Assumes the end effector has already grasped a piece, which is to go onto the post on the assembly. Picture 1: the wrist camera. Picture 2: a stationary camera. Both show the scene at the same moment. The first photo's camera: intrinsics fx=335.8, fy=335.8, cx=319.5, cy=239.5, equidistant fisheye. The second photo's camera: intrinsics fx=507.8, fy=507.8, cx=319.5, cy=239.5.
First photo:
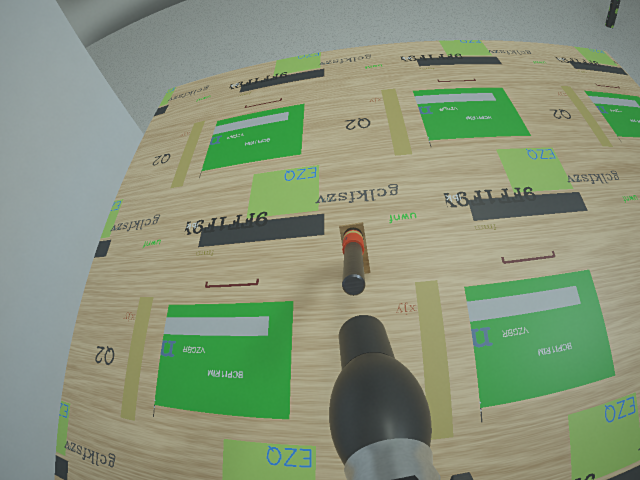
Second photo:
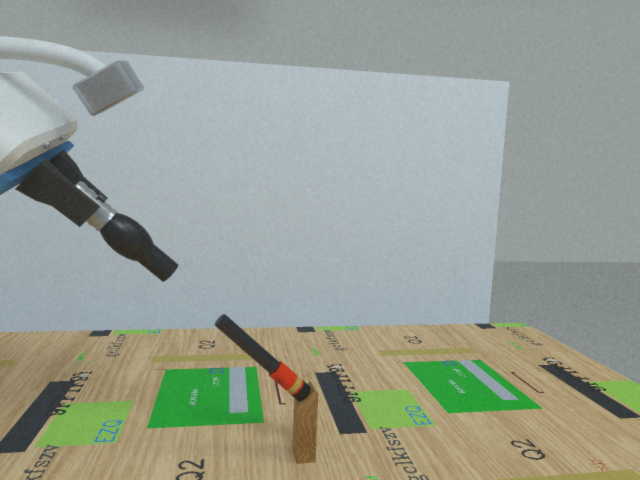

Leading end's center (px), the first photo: (362, 335)
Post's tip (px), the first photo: (353, 285)
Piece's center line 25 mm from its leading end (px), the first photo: (370, 376)
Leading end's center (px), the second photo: (170, 273)
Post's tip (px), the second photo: (219, 319)
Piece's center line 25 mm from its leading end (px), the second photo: (145, 252)
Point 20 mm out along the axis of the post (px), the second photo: (200, 302)
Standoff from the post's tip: 53.9 mm
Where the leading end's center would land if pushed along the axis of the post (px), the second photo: (221, 318)
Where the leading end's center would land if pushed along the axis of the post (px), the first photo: (359, 280)
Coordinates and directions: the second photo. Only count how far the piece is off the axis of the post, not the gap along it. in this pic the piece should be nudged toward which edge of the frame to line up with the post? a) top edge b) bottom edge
b
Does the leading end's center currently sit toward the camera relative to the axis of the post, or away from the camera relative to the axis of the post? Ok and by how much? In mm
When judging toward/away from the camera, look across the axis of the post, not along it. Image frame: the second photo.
Toward, 3.9 mm
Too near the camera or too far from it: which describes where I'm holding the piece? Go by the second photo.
Too near the camera.
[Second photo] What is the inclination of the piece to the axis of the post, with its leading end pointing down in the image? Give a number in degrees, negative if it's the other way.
-2
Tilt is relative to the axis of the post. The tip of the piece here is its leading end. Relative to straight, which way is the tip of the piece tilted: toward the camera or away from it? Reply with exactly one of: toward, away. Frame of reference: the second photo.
away
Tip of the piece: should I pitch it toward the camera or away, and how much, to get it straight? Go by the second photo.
Toward, 5°
